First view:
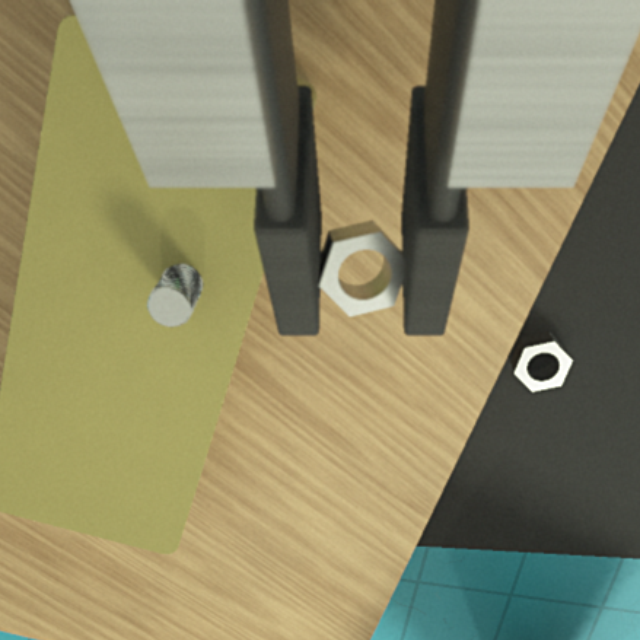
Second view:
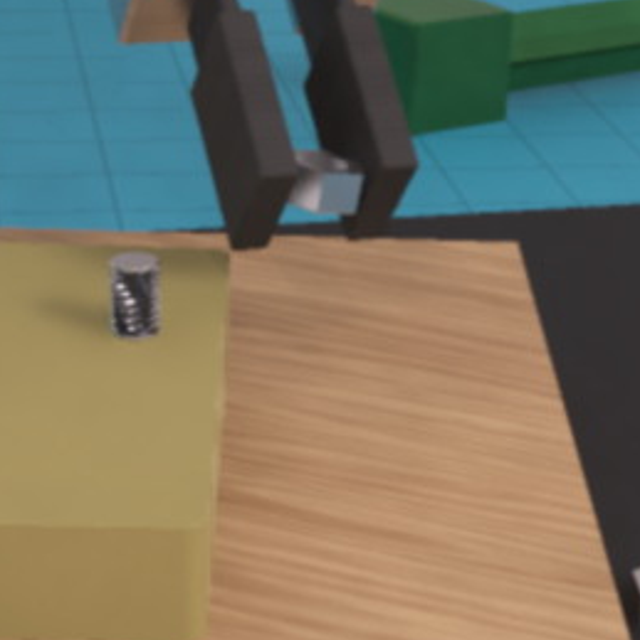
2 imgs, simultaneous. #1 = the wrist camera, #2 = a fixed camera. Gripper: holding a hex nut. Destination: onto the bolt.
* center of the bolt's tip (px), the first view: (168, 307)
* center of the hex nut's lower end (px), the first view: (357, 260)
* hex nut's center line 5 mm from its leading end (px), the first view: (362, 271)
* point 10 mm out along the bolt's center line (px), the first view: (155, 331)
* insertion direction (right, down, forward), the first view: [0.00, -0.45, 0.89]
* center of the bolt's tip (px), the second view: (134, 260)
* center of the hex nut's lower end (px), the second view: (315, 201)
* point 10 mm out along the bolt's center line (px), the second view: (134, 199)
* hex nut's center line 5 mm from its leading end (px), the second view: (321, 172)
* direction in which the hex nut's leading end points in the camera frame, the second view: [-0.20, 0.91, 0.35]
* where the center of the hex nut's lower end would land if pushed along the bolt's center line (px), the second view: (315, 222)
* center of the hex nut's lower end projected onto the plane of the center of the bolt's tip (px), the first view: (357, 253)
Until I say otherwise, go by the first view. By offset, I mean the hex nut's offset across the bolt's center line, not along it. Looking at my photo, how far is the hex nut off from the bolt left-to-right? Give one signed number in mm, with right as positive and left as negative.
+28.1 mm
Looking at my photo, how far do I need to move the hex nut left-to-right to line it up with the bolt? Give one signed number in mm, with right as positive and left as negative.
-28.1 mm
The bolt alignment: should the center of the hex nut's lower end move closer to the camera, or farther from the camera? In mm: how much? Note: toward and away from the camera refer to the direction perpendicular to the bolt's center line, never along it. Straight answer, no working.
20.5 mm farther
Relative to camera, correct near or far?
Far
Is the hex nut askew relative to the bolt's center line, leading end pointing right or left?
left
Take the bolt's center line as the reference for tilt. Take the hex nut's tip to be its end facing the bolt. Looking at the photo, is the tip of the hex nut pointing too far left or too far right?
It's pointing too far left.
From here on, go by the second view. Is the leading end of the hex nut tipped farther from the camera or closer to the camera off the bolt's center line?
closer
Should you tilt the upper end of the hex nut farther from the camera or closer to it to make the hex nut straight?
closer
